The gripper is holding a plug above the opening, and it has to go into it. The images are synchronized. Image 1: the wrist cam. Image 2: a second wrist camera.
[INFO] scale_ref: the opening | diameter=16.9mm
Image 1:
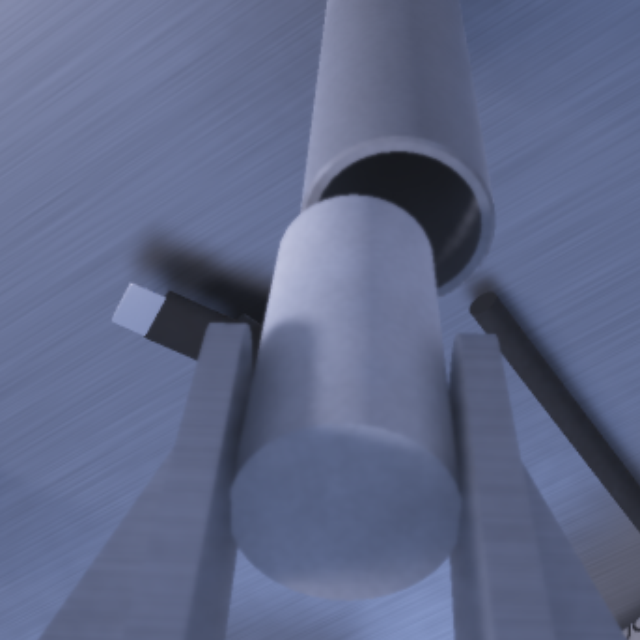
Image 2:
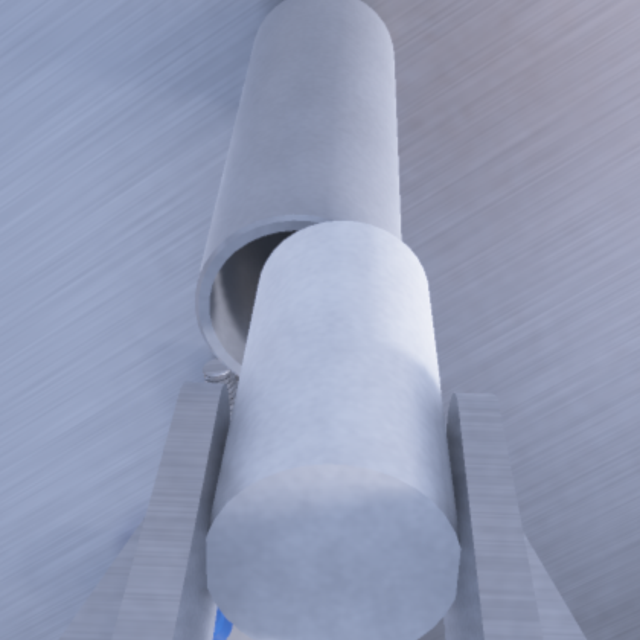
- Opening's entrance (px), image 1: [397, 226]
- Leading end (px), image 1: [355, 263]
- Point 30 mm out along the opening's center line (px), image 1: [401, 414]
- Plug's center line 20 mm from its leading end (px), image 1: [350, 385]
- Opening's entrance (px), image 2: [298, 310]
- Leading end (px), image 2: [343, 296]
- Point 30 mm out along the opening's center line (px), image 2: [278, 519]
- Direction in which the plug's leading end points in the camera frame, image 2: [0.03, -0.50, 0.87]
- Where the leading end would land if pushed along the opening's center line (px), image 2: [343, 283]
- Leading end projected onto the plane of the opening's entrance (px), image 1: [355, 251]
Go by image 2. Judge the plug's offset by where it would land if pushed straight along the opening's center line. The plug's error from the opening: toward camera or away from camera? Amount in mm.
Toward camera, 3.2 mm.
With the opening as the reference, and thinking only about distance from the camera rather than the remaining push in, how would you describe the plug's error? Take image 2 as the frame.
Closer to the camera than the target
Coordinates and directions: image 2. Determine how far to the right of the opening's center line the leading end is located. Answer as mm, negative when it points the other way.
4.0
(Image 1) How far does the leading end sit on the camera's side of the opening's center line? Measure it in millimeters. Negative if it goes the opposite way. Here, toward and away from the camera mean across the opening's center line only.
-2.9
